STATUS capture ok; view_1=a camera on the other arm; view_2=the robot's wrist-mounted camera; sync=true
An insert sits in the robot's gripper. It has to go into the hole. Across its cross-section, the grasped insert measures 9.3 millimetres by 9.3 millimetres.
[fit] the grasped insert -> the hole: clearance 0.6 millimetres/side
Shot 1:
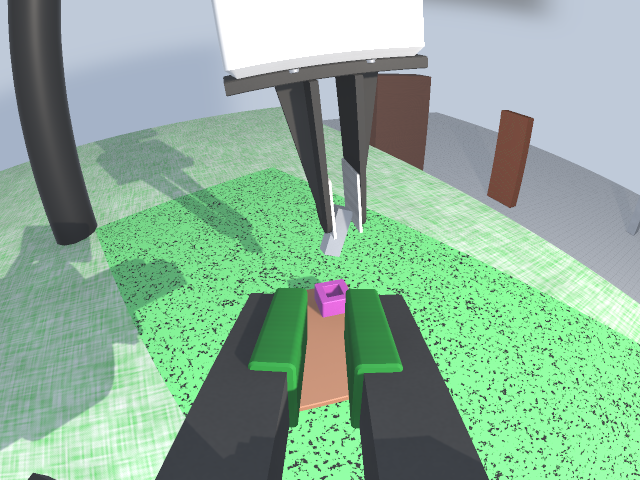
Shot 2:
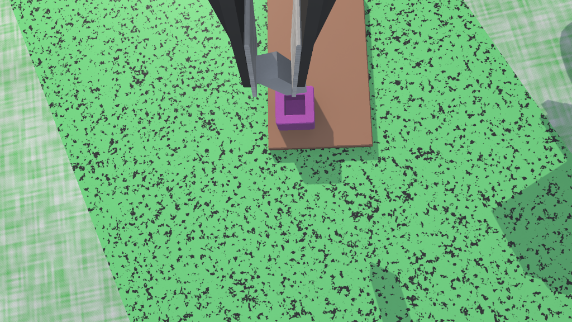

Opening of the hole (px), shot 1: [333, 290]
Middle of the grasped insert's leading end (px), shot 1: [329, 252]
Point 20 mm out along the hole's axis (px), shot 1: [333, 264]
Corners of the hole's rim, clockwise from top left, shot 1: [322, 286], [338, 283], [343, 294], [327, 297]
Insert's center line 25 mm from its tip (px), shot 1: [342, 211]
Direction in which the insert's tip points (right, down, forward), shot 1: [-0.27, 0.92, 0.29]
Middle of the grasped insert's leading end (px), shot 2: [295, 83]
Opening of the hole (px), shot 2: [294, 104]
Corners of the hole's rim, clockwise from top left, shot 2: [284, 95], [304, 94], [305, 114], [284, 115]
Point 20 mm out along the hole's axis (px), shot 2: [291, 89]
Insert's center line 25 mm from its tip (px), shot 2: [268, 68]
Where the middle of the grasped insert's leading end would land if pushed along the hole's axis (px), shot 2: [299, 105]
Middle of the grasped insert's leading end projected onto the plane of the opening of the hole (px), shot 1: [329, 290]

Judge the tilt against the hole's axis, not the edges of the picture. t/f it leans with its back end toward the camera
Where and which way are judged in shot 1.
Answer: false

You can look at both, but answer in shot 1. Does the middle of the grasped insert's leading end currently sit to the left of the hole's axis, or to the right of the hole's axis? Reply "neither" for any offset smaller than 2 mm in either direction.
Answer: Left

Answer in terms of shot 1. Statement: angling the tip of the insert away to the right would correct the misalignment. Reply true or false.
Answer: true

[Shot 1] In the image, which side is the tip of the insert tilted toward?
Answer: Left

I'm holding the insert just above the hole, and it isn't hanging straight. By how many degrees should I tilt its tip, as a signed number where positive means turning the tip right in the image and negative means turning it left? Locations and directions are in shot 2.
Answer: -20.8°

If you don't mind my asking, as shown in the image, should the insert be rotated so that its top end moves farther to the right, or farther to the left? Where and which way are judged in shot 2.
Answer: Its top end should move 20.8° farther to the right.

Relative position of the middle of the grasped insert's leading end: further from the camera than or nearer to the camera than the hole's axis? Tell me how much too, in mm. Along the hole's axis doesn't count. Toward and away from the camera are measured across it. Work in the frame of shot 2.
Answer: Nearer, 0.8 mm

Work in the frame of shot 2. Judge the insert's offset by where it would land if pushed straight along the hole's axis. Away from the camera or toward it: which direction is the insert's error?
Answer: Toward the camera.

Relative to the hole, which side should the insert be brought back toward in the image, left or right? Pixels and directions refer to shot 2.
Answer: Left

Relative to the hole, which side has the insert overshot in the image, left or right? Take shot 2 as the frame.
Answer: Right
